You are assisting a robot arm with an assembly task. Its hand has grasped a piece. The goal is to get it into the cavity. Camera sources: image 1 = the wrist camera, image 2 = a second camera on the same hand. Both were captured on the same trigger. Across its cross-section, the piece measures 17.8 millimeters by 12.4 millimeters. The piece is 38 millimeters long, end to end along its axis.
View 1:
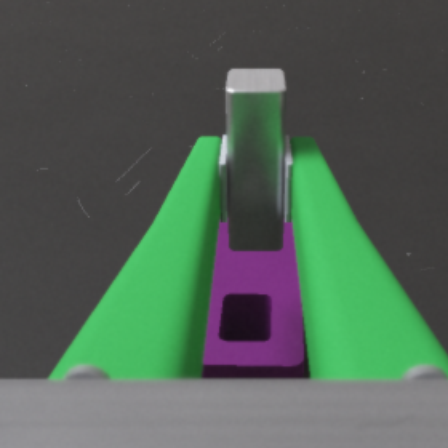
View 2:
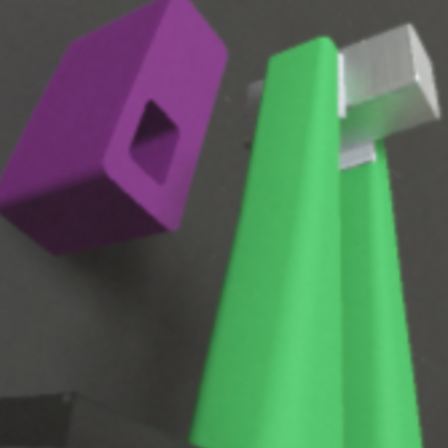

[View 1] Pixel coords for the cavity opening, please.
[246, 316]

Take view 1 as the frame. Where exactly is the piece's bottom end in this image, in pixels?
[256, 233]

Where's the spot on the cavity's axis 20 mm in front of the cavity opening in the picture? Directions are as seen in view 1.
[244, 254]

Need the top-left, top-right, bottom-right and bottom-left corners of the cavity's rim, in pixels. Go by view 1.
[223, 293], [271, 294], [270, 341], [217, 341]

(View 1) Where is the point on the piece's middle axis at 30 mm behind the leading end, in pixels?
[256, 112]

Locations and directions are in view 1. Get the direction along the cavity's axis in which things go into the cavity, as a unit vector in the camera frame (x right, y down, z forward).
[0.01, 0.88, 0.48]

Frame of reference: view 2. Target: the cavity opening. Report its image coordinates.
[155, 141]

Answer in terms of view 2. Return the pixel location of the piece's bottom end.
[259, 129]

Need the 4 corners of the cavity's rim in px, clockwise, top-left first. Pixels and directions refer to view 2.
[149, 95], [181, 130], [163, 189], [126, 154]

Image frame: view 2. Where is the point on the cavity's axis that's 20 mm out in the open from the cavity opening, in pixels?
[223, 119]

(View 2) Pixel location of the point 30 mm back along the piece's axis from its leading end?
[389, 82]

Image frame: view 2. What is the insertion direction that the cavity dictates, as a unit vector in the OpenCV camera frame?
[-0.88, 0.25, 0.41]

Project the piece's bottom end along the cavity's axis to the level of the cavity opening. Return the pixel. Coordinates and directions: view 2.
[160, 159]

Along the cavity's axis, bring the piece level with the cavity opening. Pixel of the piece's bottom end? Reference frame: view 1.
[257, 325]

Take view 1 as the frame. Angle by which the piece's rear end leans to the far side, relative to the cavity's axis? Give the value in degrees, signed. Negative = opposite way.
4.7

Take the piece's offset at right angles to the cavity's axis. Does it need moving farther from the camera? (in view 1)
Yes.

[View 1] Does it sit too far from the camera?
No.

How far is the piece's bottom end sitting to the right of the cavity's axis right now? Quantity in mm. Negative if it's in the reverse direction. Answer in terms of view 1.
3

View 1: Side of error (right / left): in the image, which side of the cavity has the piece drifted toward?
Right

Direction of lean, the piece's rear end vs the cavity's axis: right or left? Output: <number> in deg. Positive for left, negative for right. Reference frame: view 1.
-0.7
